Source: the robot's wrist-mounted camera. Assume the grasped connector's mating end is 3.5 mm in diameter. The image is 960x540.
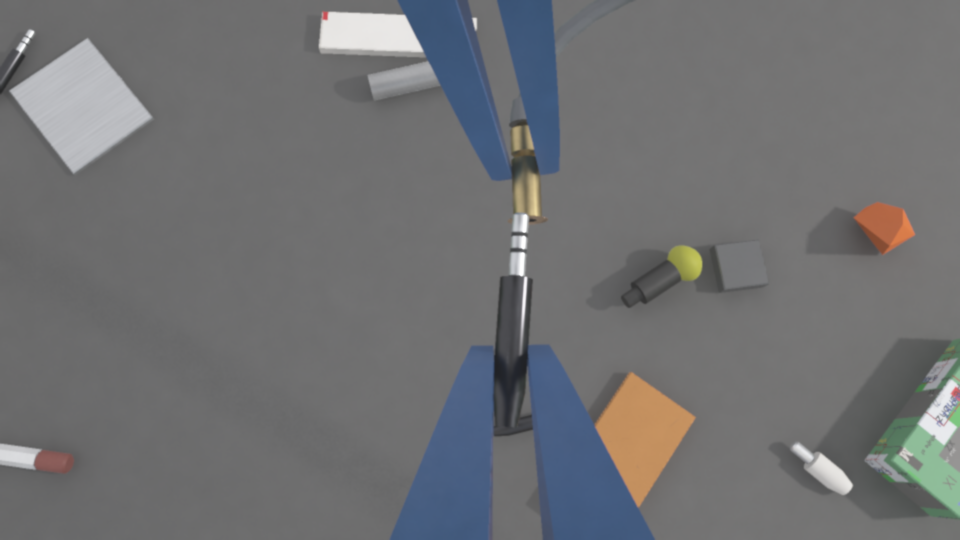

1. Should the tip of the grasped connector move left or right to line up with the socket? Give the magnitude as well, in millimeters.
Right, 1 mm
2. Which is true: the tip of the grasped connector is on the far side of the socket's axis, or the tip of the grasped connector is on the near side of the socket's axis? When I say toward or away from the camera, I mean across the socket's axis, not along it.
Near side
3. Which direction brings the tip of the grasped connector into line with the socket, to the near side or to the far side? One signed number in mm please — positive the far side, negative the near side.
19
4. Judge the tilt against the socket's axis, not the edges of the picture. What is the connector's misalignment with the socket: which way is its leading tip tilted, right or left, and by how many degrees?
Right, 6 degrees
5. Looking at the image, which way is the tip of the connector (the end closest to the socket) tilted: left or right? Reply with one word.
right
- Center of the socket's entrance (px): [527, 220]
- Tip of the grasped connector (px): [520, 213]
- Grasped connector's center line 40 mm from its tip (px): [507, 402]
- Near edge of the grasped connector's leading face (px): [520, 212]
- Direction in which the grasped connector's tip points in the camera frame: [0.08, -0.99, 0.15]
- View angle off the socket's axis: 77°
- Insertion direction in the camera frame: [-0.03, -0.99, 0.15]
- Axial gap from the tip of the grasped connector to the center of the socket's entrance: 3 mm
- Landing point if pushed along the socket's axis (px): [520, 201]
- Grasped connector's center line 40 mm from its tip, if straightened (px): [527, 403]
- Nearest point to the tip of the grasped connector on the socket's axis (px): [528, 231]
